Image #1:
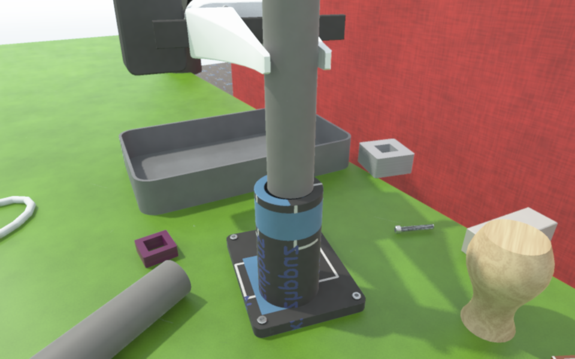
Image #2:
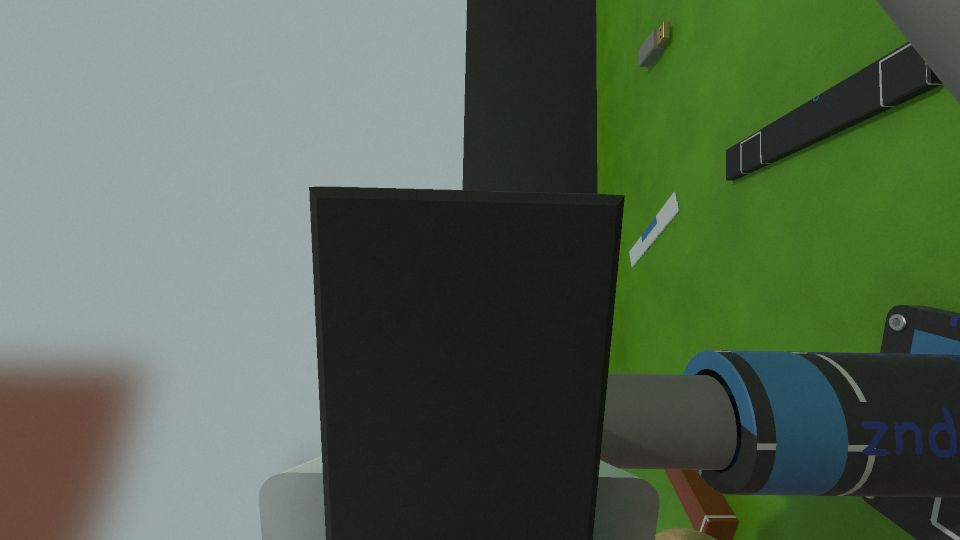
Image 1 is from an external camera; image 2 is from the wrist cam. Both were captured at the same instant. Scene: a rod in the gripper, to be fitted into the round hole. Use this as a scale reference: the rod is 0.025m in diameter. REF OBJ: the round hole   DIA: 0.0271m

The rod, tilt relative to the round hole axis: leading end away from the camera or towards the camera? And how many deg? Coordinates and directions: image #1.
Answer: 0 degrees
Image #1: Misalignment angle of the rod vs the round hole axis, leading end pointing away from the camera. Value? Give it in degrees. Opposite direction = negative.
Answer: 0
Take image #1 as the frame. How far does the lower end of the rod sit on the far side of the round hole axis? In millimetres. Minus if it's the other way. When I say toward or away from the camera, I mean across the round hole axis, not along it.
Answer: 0
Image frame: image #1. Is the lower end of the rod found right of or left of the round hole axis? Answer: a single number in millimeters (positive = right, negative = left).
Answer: 1
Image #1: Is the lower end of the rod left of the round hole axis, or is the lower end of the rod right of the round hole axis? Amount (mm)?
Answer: Right, 1 mm
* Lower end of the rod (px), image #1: [290, 186]
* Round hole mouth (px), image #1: [288, 186]
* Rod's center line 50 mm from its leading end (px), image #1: [290, 96]
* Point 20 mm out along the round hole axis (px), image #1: [288, 153]
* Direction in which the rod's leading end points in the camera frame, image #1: [0.00, 0.88, 0.48]
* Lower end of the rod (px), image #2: [709, 421]
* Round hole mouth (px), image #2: [711, 418]
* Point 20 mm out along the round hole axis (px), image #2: [639, 417]
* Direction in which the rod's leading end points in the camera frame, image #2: [1.00, 0.02, 0.02]
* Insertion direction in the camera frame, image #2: [1.00, 0.02, 0.02]
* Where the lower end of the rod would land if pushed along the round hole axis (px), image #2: [709, 421]
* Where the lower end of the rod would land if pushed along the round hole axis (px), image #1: [290, 186]
